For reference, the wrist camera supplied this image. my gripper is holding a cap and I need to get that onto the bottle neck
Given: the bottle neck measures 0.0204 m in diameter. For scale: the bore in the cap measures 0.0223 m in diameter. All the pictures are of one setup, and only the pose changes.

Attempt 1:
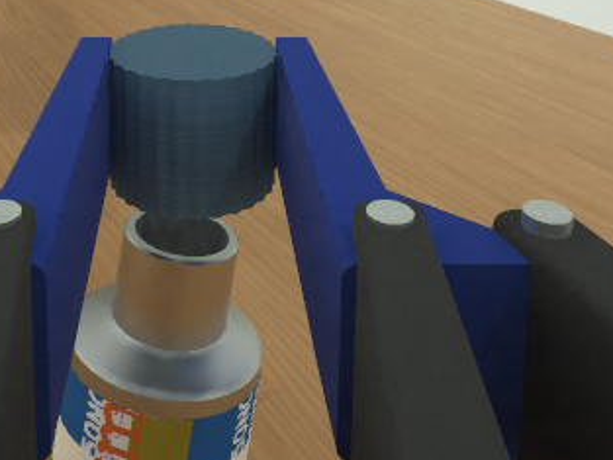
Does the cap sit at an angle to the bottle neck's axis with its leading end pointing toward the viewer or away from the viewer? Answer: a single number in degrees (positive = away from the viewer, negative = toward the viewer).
5
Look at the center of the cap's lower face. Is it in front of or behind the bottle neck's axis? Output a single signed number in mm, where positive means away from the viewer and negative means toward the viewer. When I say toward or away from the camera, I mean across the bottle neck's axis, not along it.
-5.0
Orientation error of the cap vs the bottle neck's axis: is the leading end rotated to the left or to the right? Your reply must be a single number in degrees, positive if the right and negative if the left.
8
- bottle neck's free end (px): (182, 231)

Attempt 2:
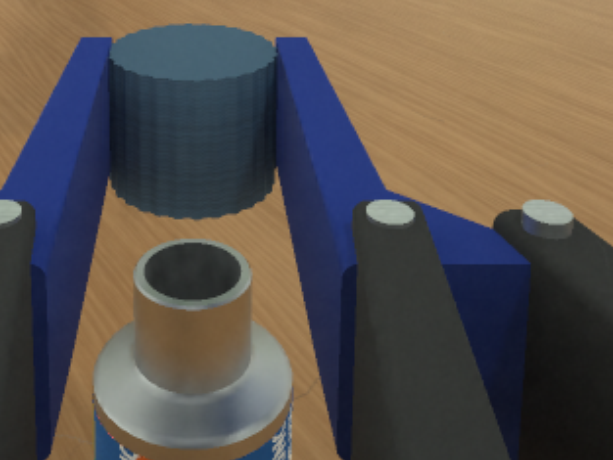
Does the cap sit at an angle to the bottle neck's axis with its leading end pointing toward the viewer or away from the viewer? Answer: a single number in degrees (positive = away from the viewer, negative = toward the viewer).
0
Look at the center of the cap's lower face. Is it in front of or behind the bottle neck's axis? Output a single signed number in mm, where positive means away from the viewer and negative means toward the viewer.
0.0
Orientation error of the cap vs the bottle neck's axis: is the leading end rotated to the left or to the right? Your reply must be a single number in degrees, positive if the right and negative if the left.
0
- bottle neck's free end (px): (192, 269)

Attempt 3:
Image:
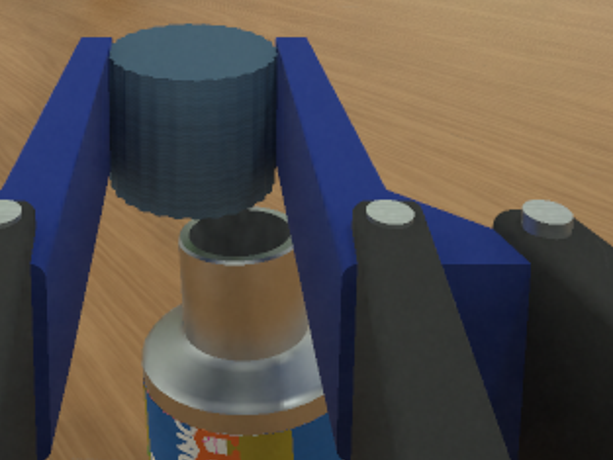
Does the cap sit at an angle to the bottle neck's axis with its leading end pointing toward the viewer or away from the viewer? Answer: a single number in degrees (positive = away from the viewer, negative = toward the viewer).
6
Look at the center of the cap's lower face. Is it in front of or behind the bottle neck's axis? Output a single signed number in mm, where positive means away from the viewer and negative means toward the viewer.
4.6
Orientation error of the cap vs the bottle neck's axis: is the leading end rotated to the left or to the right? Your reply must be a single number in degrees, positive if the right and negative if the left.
-4
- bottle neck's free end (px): (239, 231)

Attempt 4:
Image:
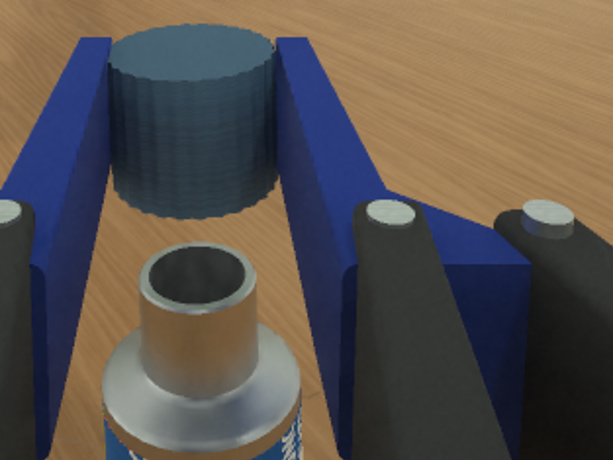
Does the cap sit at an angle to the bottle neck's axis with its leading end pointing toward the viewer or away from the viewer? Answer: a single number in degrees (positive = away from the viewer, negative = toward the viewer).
0
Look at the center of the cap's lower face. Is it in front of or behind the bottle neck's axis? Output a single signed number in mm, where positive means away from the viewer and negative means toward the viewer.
-0.2
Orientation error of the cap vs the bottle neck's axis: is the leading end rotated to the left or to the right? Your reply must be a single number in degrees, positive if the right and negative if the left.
0
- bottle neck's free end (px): (197, 273)

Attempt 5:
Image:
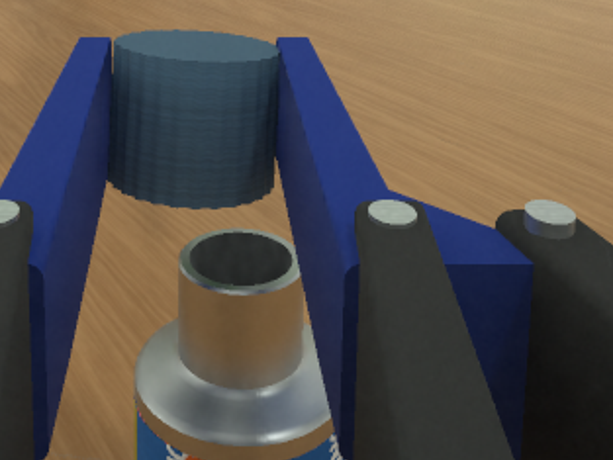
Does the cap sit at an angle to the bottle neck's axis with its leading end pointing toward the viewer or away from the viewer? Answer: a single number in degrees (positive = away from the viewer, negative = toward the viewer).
-5
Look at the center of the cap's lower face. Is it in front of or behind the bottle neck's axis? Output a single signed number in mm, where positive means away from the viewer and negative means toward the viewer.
4.1
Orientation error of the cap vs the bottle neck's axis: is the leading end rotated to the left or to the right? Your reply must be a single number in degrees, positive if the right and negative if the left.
-3
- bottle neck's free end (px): (240, 257)

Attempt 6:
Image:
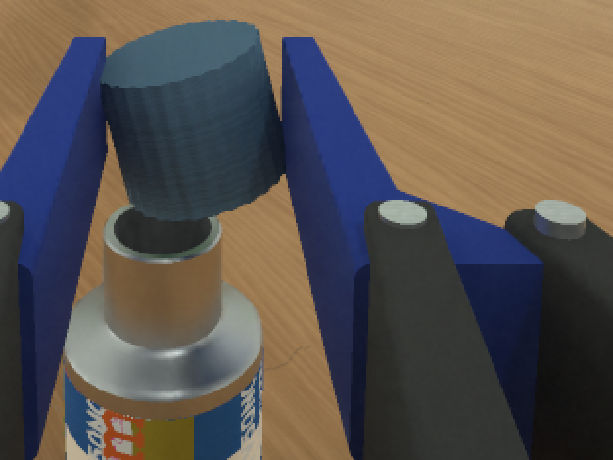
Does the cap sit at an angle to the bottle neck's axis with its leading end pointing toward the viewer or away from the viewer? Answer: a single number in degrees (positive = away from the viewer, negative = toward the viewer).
0
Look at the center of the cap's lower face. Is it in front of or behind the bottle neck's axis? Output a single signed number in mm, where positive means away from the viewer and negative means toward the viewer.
-0.6
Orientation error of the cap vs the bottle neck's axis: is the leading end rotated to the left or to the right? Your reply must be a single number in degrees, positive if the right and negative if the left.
14
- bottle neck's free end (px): (162, 226)

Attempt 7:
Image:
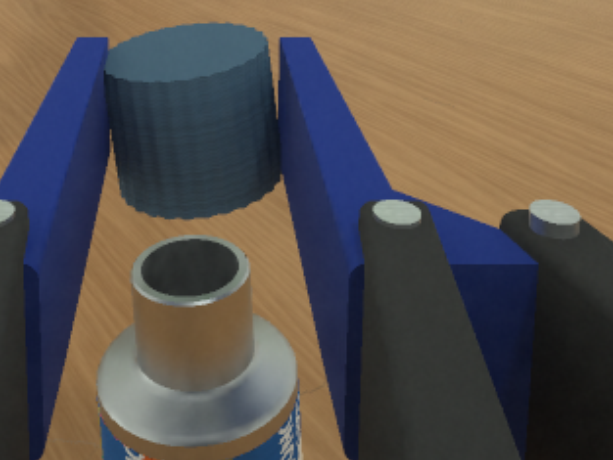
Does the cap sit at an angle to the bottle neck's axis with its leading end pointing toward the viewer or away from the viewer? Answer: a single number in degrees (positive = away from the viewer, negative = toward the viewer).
0
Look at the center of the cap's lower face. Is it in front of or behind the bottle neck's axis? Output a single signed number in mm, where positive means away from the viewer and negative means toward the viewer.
0.7
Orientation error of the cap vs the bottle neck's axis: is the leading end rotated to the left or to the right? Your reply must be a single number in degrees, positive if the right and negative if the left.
4
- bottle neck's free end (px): (189, 266)

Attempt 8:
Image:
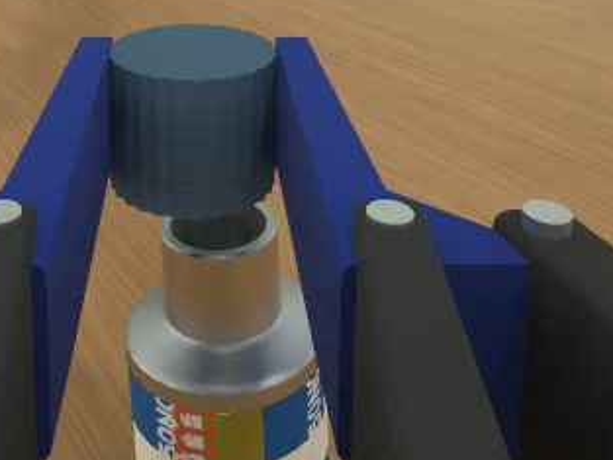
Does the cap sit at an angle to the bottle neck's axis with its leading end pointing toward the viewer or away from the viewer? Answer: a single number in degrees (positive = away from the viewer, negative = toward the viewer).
0
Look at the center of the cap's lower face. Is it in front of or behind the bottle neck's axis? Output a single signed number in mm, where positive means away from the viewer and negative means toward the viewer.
-2.2
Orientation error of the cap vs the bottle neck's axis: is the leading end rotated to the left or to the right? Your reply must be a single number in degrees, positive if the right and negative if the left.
-3
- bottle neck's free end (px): (218, 222)
